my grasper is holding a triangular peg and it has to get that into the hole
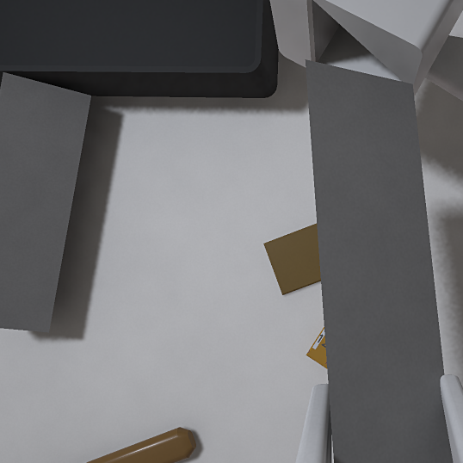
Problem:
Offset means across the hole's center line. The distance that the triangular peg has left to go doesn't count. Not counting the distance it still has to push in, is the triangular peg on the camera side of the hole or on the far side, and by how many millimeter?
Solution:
On the camera side, 3.9 mm.
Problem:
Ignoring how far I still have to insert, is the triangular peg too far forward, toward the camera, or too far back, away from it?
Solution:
It's too far forward.
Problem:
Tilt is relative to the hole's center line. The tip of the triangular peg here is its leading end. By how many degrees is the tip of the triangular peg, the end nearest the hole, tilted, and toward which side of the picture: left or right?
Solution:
32° to the left
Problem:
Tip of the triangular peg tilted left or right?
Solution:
Left
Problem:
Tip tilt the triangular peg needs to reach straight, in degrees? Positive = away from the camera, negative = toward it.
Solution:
-10°
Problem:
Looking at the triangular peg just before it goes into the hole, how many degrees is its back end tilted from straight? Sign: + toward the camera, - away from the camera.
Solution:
+10°
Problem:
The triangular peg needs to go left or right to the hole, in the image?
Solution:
Left
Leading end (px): [343, 89]
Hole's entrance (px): [341, 52]
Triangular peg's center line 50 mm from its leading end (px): [358, 260]
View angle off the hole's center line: 63 degrees
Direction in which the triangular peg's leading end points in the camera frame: [-0.08, -0.98, 0.18]
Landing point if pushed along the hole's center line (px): [362, 58]
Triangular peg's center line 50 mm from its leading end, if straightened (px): [256, 238]
